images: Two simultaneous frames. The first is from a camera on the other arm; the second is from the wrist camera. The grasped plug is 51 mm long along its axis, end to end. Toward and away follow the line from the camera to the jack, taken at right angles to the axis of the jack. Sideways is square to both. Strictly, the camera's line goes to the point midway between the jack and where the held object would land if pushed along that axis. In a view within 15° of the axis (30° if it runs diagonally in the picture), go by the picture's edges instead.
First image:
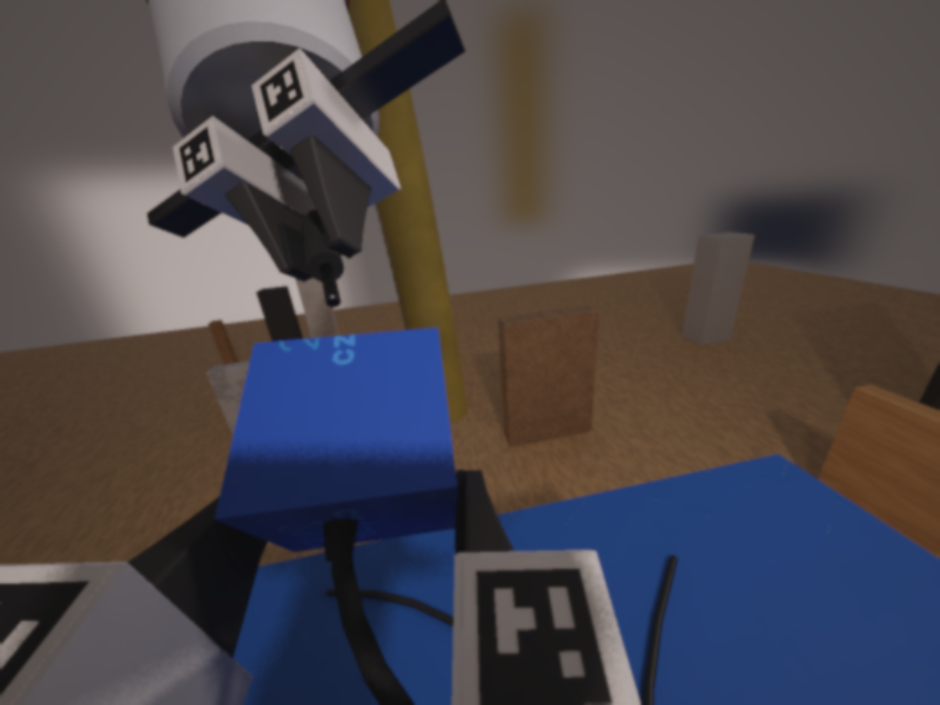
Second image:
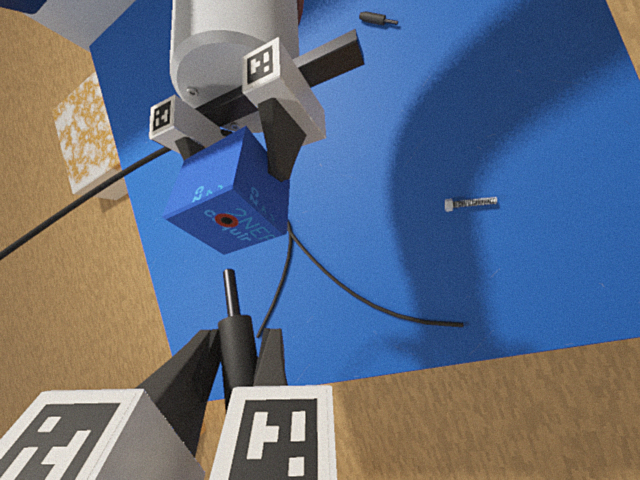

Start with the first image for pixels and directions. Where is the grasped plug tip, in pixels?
[333, 302]
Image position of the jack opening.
[348, 368]
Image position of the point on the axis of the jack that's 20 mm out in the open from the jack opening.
[351, 305]
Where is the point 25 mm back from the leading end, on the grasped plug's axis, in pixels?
[323, 256]
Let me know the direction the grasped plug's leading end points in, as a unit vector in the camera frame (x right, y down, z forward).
[0.36, 0.69, -0.63]
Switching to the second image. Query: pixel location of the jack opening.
[226, 220]
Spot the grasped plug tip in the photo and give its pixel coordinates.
[228, 270]
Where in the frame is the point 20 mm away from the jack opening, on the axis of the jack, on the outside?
[216, 265]
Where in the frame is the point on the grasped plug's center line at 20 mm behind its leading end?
[235, 327]
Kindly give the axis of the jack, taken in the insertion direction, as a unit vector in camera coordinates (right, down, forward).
[-0.02, -0.85, 0.52]
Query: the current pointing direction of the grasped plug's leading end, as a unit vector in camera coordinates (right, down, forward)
[-0.28, -0.84, 0.47]
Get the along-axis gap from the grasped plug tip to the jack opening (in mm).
23
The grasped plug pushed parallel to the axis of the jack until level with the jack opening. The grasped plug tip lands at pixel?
[238, 218]
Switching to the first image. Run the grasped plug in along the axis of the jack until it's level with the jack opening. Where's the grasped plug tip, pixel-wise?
[327, 373]
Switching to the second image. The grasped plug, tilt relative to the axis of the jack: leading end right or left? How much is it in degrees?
15° left
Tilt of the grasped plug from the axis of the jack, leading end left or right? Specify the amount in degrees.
15° left
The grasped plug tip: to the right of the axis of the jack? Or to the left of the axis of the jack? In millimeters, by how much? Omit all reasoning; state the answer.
4 mm right
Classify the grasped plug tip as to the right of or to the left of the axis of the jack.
Right
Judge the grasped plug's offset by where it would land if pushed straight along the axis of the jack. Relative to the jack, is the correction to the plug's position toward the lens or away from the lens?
Away from the lens
